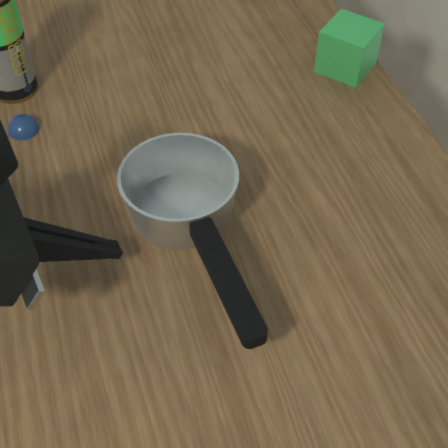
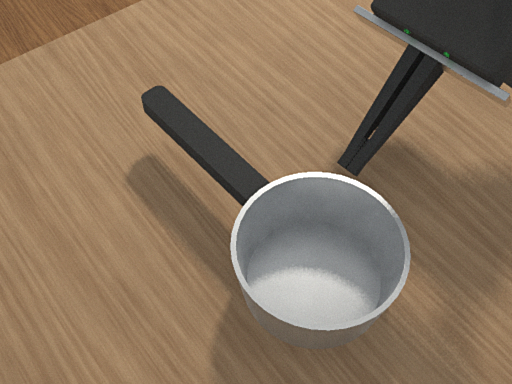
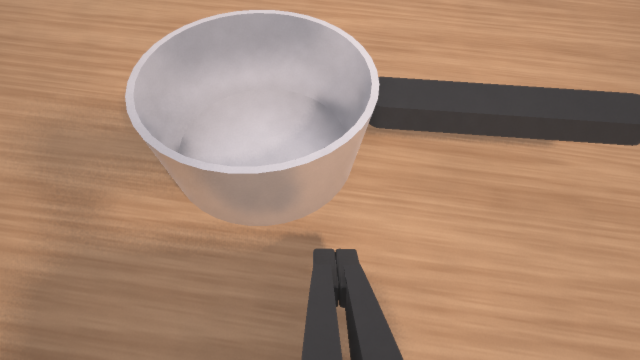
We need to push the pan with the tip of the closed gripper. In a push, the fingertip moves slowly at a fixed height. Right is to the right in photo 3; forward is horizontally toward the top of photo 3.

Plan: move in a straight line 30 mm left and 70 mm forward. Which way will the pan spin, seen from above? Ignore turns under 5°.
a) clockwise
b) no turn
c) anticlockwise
a
